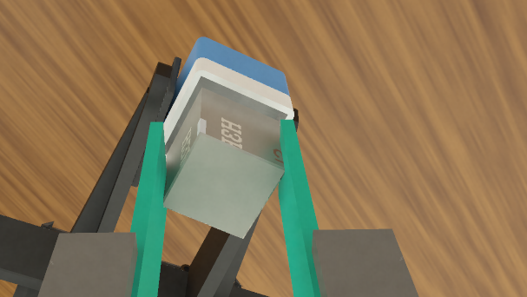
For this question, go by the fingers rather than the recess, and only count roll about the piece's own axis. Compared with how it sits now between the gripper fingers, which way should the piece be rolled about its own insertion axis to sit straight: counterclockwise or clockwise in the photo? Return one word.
counterclockwise
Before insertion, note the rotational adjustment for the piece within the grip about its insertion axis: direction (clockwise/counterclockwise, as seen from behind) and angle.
Counterclockwise, 27°
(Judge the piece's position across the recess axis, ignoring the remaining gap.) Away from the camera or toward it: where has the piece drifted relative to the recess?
Away from it
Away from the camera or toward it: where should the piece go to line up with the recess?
Toward it
